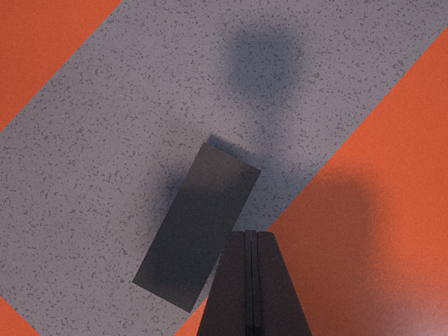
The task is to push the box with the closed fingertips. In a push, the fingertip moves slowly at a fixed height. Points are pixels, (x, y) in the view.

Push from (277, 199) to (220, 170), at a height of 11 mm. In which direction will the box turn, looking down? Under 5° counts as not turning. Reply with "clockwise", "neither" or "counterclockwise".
counterclockwise
